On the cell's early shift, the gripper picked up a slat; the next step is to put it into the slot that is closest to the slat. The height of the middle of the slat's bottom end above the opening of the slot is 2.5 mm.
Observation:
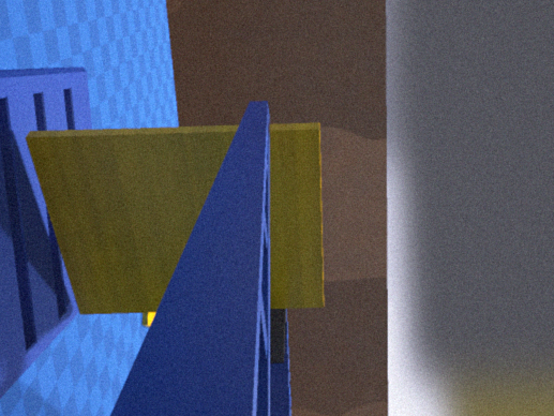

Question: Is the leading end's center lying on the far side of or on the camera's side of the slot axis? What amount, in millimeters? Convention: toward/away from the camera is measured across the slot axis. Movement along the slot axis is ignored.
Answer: camera's side, 2.7 mm
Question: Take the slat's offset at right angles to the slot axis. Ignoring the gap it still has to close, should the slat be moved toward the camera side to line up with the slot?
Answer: No
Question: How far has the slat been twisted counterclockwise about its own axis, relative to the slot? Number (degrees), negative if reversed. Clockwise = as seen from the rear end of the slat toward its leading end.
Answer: 23
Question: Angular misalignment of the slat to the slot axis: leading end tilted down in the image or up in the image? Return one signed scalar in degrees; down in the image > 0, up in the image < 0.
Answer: -1
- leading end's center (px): x=56, y=230
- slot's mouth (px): x=51, y=207
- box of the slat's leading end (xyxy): [24, 131, 82, 314]
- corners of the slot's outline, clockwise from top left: x=33, y=93, x=42, y=92, x=66, y=310, x=59, y=318
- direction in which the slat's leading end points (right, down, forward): [-1.00, 0.03, -0.01]
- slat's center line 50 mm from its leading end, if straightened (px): x=246, y=223
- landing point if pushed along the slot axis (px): x=46, y=231
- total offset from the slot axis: 6.9 mm
